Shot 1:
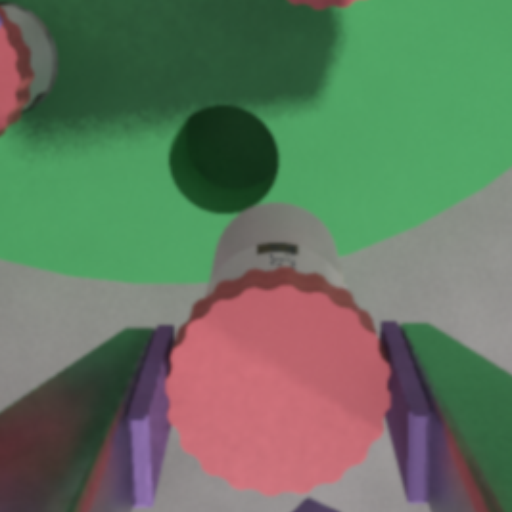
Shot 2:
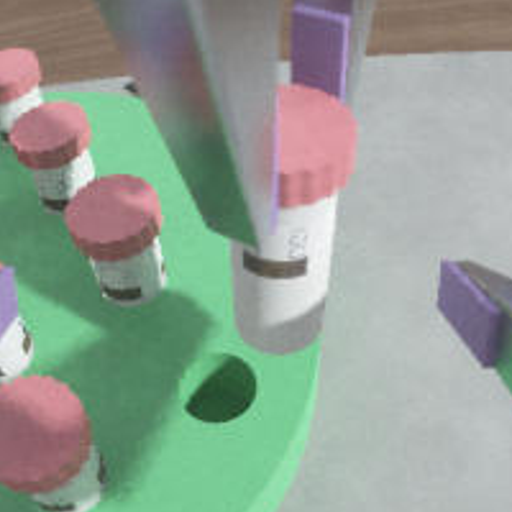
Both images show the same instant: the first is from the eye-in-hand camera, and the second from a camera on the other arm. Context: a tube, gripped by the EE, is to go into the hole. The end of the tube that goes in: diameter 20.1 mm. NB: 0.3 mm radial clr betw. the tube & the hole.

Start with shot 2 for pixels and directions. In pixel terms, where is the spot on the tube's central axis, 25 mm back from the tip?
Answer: (280, 246)

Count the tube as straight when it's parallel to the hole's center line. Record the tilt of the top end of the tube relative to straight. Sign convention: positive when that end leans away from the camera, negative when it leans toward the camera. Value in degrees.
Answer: 2.5°

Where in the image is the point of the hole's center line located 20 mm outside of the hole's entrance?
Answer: (209, 347)

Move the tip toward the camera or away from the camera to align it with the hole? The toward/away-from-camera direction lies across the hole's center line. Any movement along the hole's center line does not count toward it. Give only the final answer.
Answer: Toward

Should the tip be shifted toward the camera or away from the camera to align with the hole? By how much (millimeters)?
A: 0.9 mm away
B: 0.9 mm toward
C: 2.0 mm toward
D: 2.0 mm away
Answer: C

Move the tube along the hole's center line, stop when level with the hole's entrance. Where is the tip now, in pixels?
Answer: (279, 373)

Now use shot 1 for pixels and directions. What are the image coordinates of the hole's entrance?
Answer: (223, 160)

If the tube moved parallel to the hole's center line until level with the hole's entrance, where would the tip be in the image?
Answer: (282, 225)

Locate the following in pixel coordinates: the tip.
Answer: (276, 260)

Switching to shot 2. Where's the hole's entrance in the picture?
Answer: (217, 387)

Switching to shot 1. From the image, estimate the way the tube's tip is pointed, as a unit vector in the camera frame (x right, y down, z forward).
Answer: [0.00, -0.26, 0.97]

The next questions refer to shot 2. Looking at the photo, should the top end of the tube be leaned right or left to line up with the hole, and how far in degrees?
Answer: Left, 1.9°

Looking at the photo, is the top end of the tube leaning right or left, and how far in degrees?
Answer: Right, 1.9°

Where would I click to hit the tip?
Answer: (278, 320)

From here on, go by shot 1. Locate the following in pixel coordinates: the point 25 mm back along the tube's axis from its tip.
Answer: (276, 308)
